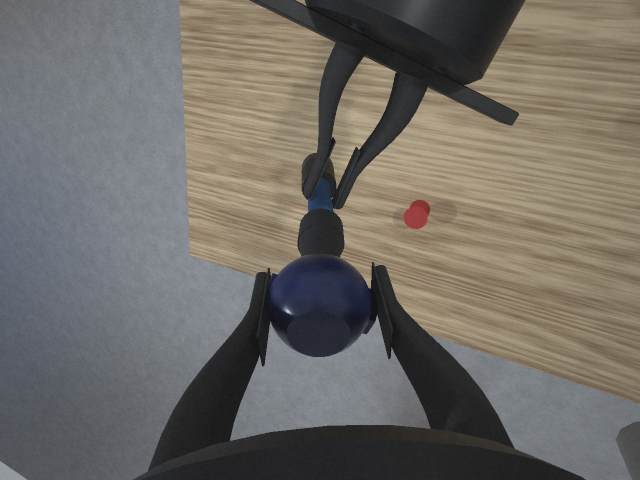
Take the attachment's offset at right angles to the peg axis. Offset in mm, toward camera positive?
1.9 mm
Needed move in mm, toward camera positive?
-1.9 mm
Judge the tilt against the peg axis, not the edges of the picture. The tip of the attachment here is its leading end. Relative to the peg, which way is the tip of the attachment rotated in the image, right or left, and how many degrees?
Right, 3 degrees
